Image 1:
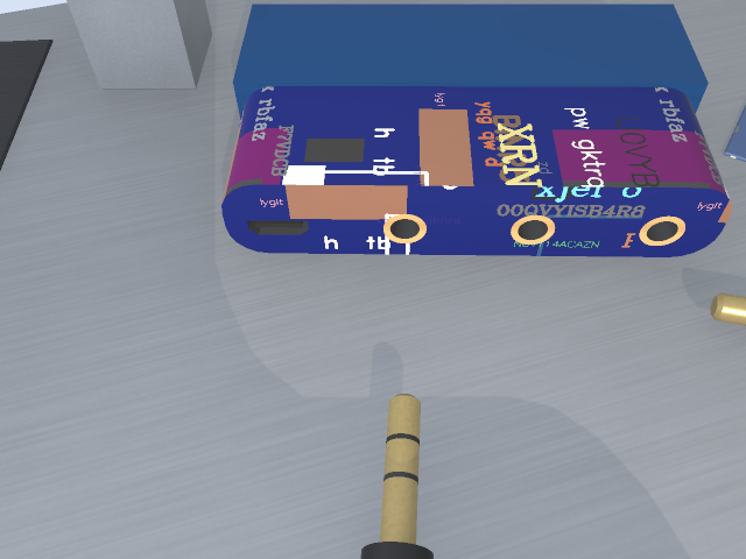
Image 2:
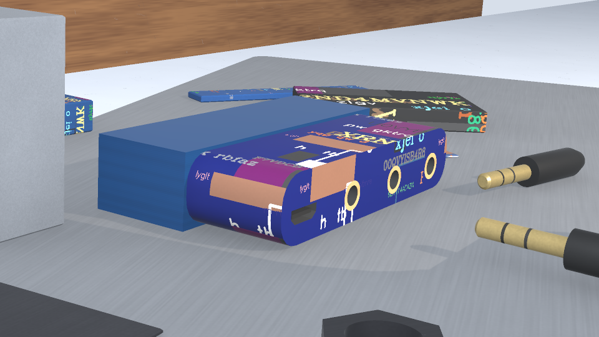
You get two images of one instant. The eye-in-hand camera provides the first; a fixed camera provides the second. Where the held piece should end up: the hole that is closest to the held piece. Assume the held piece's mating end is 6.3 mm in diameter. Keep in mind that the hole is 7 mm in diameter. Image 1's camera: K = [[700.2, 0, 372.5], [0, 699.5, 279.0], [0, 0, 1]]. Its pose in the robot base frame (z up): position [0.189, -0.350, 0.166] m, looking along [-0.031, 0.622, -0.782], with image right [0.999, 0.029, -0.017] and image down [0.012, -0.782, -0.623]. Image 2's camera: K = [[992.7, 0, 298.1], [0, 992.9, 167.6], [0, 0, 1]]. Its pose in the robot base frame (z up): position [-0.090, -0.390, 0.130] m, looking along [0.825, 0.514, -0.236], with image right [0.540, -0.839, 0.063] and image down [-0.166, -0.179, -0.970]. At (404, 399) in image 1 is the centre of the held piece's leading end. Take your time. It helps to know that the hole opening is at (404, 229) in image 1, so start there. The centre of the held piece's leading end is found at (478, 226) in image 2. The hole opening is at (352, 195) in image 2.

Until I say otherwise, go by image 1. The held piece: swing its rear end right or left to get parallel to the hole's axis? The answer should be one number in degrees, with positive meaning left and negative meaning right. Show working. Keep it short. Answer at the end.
Leading end at (404, 399)
20 mm back along its center line: (400, 497)
If it were straight, that would be at (404, 497)
The difference has a component of 4.8 px left
At about 5.53 px/mm, that's 4.8 / 5.53 = 0.9 mm
Its rear end leans asin(0.9 / 20) = 3° that way, so its leading end points right
Answer: -3
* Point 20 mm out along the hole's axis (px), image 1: (404, 295)
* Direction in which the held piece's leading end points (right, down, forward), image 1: [0.07, -0.78, 0.62]
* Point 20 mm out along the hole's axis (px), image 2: (406, 207)
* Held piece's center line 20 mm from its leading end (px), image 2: (539, 241)
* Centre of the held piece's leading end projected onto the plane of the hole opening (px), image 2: (352, 198)
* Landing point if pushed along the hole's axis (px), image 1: (405, 231)
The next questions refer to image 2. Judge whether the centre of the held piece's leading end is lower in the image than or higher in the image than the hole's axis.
Lower
